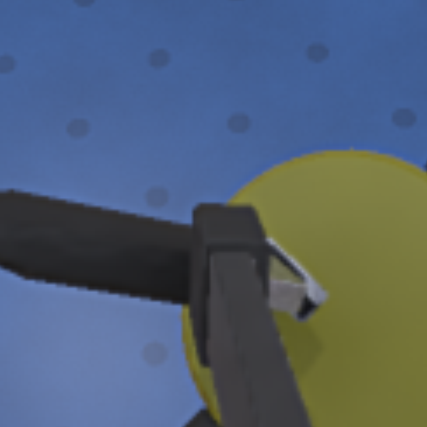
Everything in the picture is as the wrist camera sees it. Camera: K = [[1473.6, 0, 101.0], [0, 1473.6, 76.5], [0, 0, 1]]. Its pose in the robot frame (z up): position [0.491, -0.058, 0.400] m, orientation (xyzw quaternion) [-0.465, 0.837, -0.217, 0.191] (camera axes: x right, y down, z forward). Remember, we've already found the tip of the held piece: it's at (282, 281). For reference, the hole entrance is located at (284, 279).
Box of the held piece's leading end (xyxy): [256, 249, 309, 315]
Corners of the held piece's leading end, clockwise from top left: (267, 249), (309, 285), (298, 315), (256, 277)
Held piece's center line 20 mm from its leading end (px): (164, 260)
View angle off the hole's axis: 22.3°
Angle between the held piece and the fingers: 65.7°
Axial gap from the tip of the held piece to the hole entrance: 4.7 mm
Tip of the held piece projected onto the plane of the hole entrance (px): (292, 288)
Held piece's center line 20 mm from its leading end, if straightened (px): (232, 249)
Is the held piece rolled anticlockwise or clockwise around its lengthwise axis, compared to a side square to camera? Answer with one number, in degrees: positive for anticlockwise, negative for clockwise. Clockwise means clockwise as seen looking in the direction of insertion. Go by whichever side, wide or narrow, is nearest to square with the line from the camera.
-19.6
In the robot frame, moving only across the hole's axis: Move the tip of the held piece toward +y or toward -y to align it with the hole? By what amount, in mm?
0.2 mm +y
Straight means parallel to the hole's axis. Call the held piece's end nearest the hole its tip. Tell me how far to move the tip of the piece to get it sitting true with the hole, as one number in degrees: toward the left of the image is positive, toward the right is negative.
34.0°
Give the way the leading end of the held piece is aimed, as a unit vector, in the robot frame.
[-0.33, -0.73, -0.60]
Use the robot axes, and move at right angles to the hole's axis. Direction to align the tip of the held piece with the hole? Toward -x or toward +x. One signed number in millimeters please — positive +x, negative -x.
1.9
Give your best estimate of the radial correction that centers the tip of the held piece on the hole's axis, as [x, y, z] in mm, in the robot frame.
[1.9, 0.2, -0.1]
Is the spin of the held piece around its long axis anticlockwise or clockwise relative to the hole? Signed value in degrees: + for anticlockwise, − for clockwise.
9.8
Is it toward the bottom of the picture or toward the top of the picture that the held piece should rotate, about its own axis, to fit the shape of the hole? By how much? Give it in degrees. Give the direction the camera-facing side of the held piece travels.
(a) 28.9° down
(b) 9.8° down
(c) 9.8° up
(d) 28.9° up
b
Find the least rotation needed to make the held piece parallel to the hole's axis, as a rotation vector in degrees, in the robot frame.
[28, -19, 7]
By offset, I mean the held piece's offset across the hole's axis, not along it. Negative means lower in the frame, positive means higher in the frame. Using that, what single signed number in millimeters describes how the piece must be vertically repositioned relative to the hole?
+1.4 mm
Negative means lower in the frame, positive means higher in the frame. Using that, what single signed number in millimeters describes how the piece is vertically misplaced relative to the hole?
-1.4 mm
